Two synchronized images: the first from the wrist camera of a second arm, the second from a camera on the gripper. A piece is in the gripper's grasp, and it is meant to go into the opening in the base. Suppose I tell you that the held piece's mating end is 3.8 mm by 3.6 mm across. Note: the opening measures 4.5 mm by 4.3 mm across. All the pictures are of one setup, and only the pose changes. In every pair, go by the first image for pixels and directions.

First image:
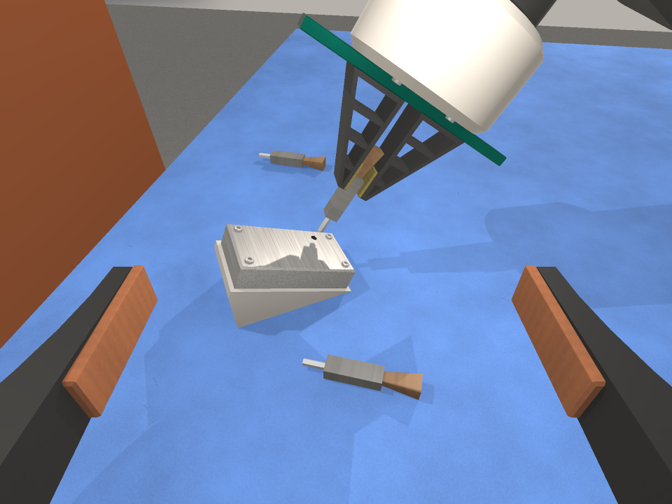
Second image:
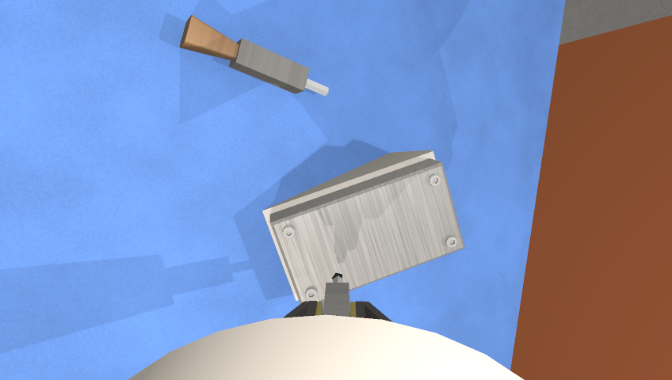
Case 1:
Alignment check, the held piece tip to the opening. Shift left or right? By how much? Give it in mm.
left, 1.6 mm
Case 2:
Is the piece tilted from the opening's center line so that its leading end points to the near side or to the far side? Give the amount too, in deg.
near side, 6°
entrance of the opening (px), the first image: [313, 237]
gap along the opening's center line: 7.5 mm

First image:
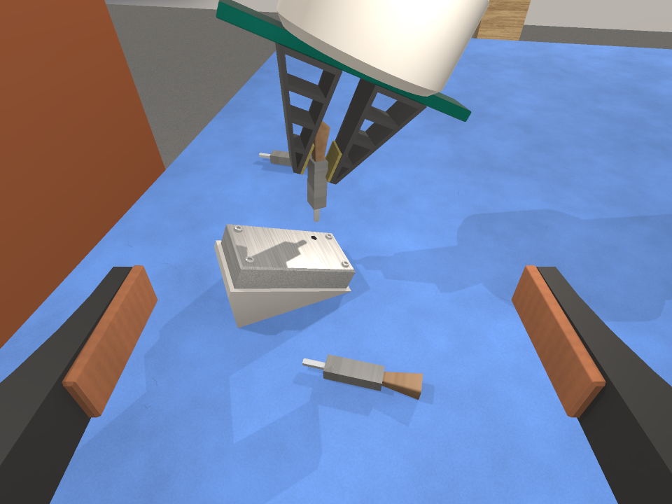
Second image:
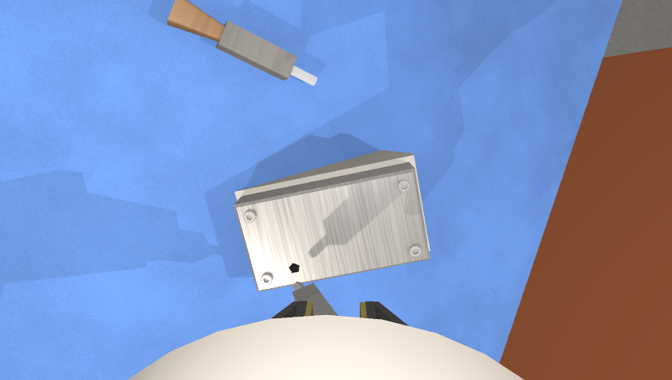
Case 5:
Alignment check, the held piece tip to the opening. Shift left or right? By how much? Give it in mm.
right, 3.0 mm
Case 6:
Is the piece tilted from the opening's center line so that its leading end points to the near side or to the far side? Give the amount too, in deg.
far side, 10°
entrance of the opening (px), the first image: [313, 237]
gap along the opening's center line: 11.7 mm

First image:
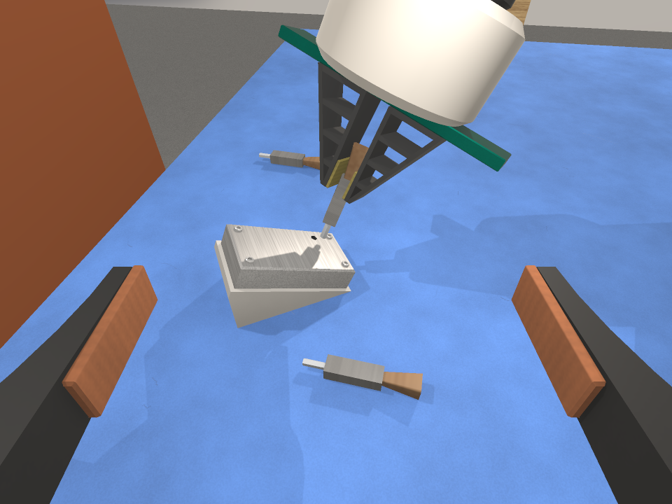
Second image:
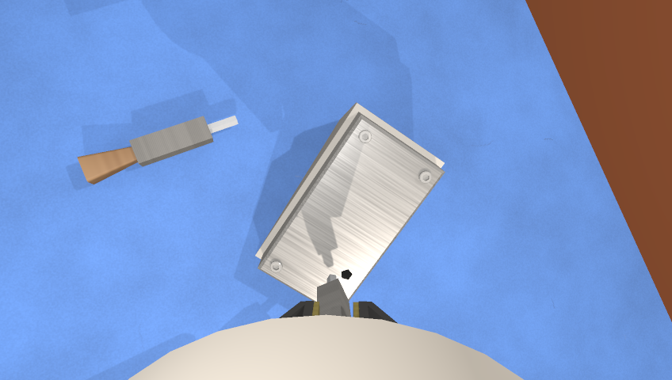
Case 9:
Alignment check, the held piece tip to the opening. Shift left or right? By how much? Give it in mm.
left, 4.9 mm
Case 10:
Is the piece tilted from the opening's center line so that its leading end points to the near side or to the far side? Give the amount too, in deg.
near side, 1°
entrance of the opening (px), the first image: [313, 237]
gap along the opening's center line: 5.0 mm

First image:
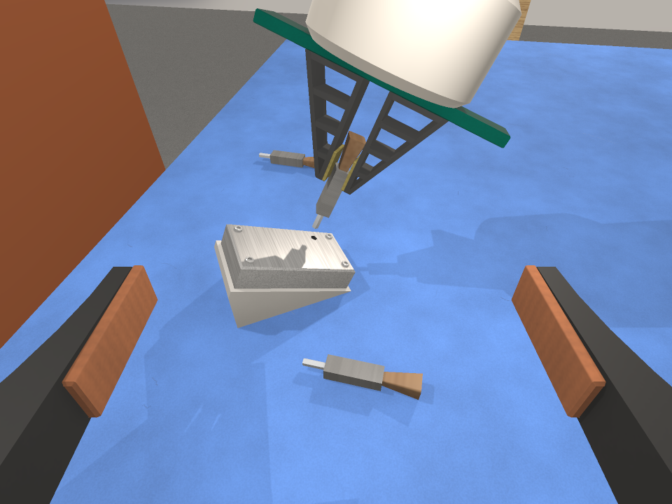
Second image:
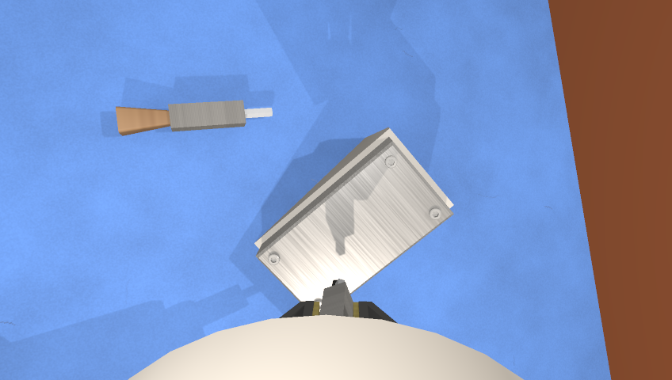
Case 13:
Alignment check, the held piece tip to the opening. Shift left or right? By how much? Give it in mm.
right, 2.2 mm
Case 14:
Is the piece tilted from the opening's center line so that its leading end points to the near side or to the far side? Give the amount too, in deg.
far side, 2°
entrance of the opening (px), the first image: [313, 237]
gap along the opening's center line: 10.5 mm
